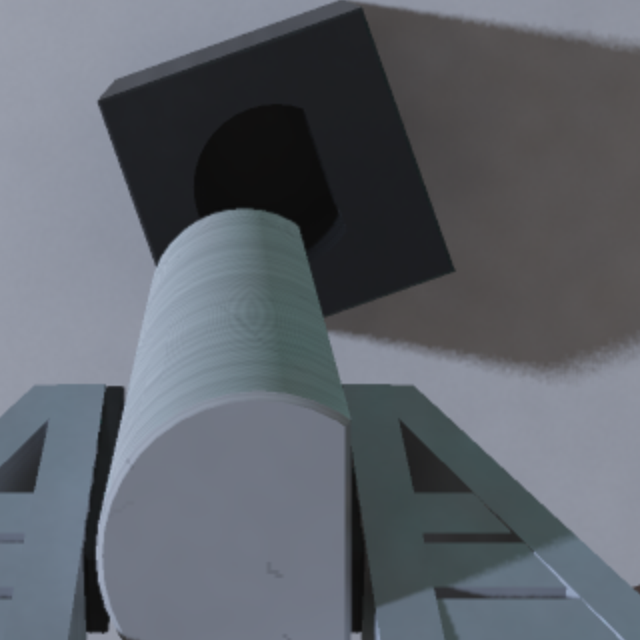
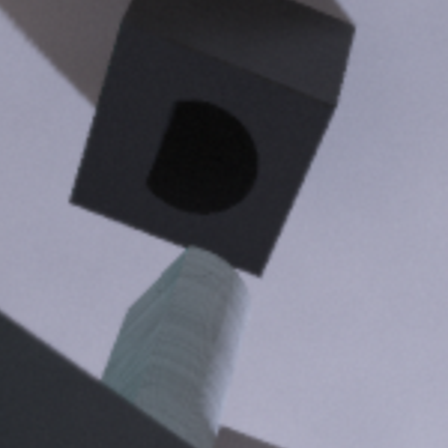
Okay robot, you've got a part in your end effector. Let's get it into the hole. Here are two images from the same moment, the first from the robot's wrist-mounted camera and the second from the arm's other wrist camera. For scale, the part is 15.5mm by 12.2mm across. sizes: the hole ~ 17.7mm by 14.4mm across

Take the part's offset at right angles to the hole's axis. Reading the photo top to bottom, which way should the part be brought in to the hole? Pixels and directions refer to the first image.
Toward the top
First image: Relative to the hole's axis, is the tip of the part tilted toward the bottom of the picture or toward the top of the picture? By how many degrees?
0 degrees
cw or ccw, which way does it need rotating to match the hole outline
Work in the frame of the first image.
ccw
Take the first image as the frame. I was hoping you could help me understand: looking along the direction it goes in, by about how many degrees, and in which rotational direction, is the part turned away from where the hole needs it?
20° clockwise
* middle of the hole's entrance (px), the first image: [276, 186]
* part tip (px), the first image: [244, 302]
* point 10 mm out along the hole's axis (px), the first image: [280, 204]
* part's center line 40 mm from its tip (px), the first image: [255, 504]
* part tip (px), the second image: [187, 298]
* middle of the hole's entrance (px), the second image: [195, 158]
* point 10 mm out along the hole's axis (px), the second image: [181, 197]
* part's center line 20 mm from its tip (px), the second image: [151, 405]
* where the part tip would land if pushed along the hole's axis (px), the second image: [233, 159]
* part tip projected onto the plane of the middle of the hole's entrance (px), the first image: [239, 221]
